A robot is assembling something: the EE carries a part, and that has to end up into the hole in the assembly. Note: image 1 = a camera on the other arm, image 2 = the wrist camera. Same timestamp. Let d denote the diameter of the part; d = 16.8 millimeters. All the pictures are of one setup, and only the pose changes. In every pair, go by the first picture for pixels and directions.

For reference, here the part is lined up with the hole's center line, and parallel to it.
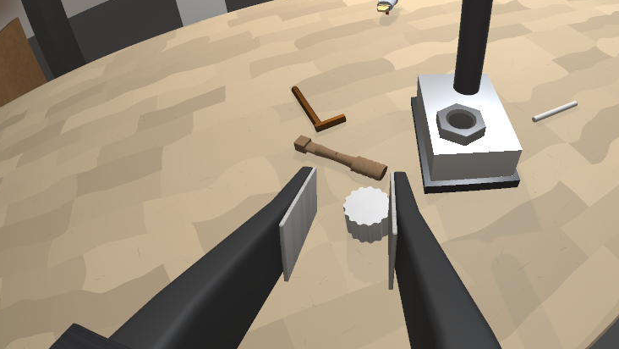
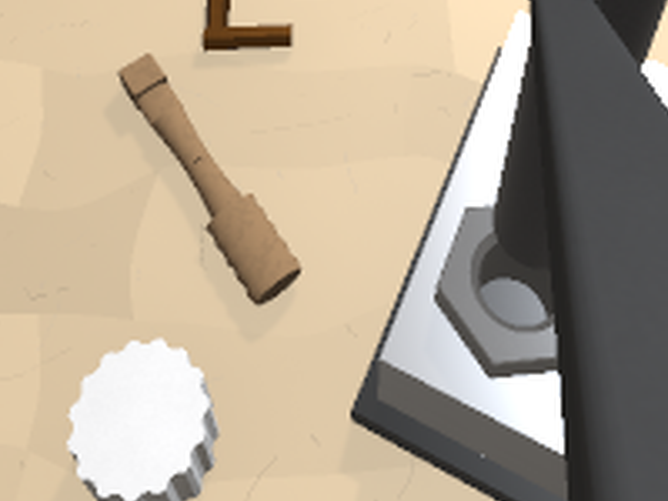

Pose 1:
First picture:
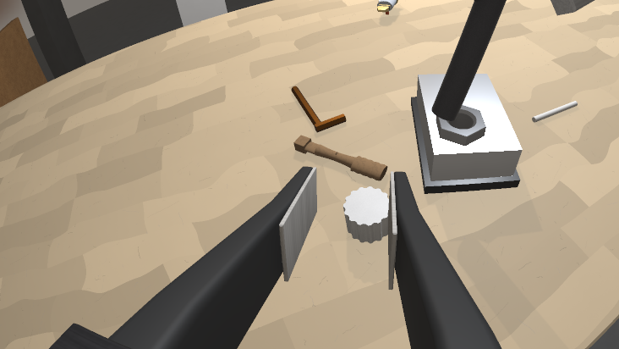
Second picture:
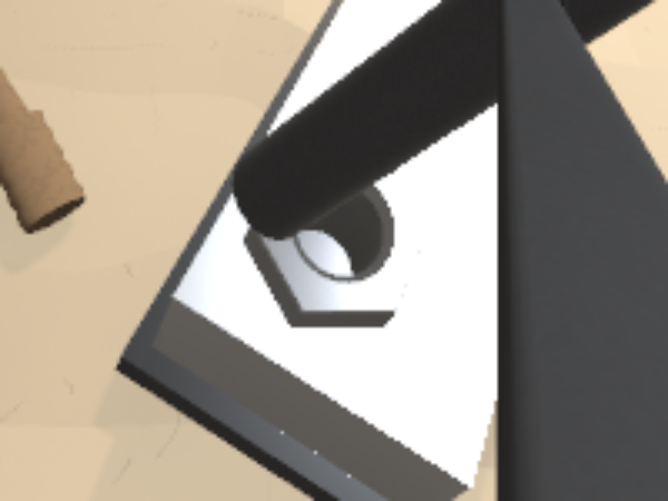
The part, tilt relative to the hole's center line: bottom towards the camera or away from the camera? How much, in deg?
13° towards

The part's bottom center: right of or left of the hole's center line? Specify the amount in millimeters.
11.9 mm left

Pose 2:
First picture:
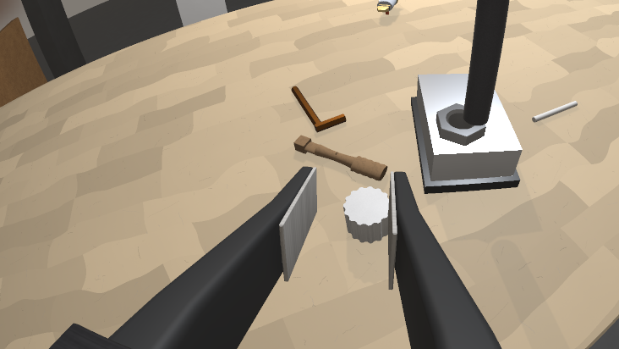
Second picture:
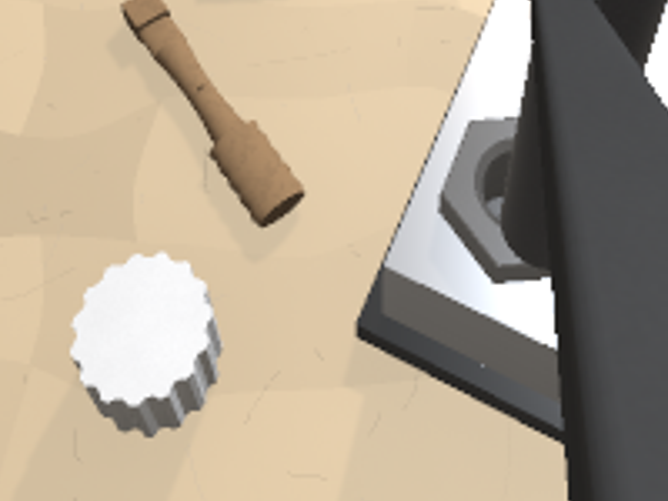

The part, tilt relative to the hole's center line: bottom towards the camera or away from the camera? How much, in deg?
0°

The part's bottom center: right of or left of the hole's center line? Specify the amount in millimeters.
9.2 mm right
